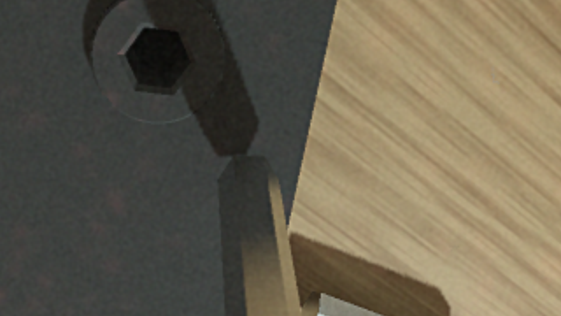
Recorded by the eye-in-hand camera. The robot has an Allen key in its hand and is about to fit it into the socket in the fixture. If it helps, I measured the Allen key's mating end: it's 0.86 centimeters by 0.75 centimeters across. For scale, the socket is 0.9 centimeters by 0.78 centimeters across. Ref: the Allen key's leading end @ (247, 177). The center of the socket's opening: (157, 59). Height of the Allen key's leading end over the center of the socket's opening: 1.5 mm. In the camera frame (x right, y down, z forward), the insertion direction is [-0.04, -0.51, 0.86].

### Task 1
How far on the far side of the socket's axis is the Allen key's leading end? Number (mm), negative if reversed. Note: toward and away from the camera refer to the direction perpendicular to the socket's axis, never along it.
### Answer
18
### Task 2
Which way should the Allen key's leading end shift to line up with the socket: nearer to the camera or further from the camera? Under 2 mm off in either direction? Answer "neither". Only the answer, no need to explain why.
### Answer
nearer
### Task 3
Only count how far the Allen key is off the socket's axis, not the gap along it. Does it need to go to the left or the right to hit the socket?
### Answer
left
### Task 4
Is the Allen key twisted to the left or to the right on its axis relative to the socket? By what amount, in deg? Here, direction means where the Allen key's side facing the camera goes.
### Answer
8 deg left
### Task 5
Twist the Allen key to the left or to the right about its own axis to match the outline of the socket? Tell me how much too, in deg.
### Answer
8 deg right
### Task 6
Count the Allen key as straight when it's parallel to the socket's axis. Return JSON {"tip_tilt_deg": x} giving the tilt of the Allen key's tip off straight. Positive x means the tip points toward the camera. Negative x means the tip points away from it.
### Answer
{"tip_tilt_deg": 6}
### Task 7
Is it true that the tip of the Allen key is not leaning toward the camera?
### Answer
No
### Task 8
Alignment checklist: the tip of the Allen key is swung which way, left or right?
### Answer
right
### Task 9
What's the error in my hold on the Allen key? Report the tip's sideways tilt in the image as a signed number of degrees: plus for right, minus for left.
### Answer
2°
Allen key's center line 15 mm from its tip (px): (254, 237)
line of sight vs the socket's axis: 16 deg
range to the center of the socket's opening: 10.9 cm
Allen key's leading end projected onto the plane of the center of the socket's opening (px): (246, 172)
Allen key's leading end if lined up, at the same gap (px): (157, 63)
